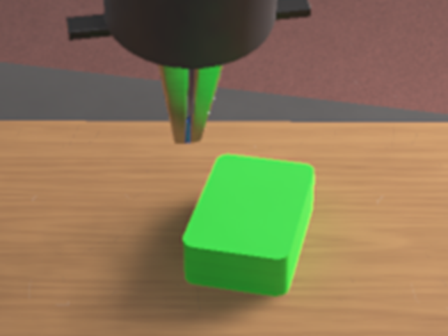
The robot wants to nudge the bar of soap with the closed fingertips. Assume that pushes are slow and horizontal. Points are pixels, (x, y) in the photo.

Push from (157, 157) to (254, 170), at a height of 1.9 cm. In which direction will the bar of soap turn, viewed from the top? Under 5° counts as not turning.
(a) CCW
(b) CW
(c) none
b
